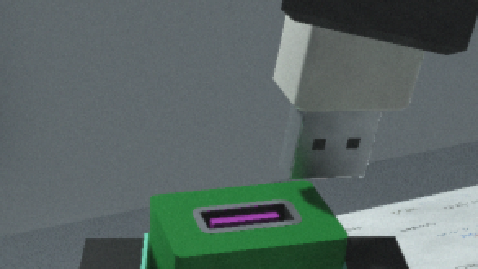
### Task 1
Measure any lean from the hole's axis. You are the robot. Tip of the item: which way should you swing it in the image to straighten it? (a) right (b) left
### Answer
a

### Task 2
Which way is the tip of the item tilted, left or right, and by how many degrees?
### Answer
Left, 7 degrees

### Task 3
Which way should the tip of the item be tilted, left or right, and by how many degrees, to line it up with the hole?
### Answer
Right, 7 degrees

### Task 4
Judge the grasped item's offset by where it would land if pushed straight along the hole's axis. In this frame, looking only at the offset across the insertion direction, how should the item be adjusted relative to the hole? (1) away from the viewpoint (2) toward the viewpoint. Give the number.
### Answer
2

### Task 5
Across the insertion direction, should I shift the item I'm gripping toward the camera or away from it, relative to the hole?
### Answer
I should shift it toward the camera.

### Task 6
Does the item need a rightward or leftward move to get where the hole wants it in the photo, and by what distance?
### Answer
Leftward, 9.8 mm
